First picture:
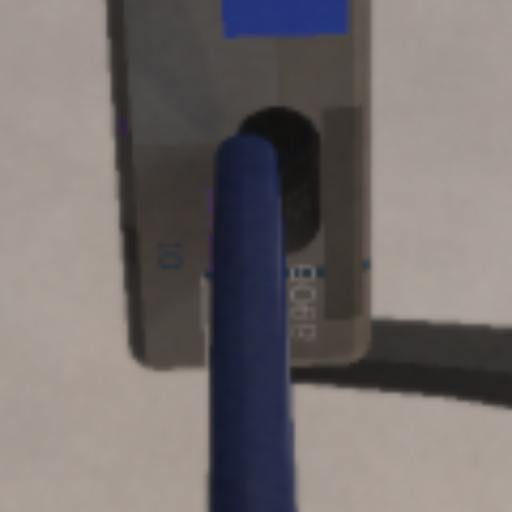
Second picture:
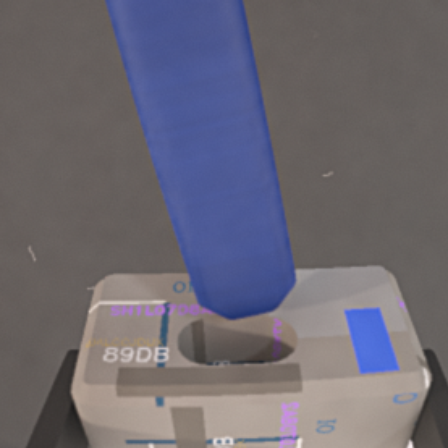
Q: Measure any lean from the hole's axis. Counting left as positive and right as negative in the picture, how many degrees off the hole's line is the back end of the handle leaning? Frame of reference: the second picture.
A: 11°
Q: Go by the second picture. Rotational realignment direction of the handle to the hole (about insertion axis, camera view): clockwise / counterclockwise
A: clockwise
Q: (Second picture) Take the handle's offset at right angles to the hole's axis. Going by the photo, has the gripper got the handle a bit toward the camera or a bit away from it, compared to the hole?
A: A bit away from the camera, 3.4 mm.
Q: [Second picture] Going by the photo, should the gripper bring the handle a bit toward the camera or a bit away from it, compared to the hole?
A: A bit toward the camera, 3.4 mm.
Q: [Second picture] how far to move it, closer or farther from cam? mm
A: closer, 3.4 mm
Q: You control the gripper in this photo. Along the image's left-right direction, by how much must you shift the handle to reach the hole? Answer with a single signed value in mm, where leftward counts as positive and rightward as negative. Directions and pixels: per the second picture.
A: +2.1 mm
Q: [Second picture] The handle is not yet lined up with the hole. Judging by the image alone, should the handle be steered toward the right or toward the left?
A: Toward the left
